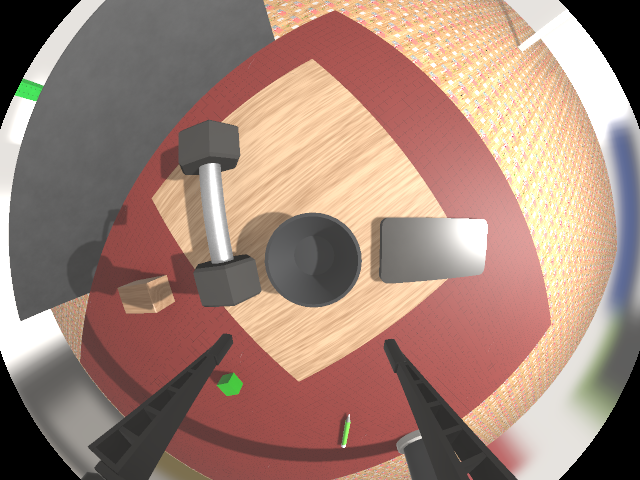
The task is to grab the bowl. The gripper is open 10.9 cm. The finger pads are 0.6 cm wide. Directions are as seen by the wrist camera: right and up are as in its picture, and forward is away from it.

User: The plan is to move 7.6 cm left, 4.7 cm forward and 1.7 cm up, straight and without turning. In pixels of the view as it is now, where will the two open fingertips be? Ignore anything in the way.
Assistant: (184, 293) and (285, 304)

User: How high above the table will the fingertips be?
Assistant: 5.7 cm

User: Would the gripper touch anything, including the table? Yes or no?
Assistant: No

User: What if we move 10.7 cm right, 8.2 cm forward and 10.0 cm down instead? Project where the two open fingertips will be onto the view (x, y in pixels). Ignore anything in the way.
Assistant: (355, 380) and (434, 370)

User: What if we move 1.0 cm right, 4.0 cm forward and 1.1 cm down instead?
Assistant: (260, 331) and (380, 333)
